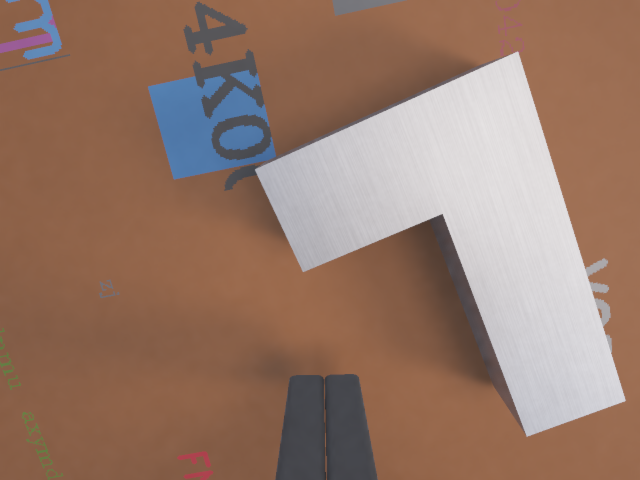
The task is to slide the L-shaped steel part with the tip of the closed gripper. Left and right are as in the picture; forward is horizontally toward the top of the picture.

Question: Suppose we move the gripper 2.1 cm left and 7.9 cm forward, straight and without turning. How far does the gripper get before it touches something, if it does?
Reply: About 3.0 cm

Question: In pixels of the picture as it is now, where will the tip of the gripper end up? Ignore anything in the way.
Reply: (223, 64)

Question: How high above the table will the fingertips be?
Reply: 1.3 cm
